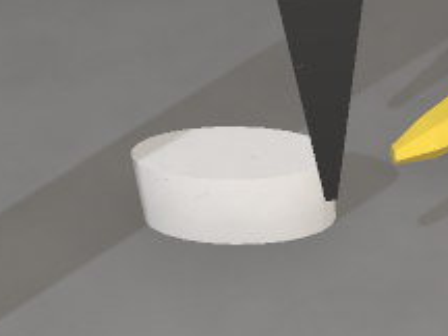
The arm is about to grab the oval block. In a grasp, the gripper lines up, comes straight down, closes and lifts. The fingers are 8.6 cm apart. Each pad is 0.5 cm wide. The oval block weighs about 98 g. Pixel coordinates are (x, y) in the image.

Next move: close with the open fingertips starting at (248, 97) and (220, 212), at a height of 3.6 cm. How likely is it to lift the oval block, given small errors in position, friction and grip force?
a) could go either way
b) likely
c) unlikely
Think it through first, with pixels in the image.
Way in: clear.
The fingers overlap it by 0.3 cm from their tips.
Width at the pads: 3.8 cm
Once gripped, the pads press on it head-on.
Weight: about 98 g
Center of mass: (235, 185), 0.1 cm horizontally from the middle of where it's gripped
The pads can hold that.
Answer: b
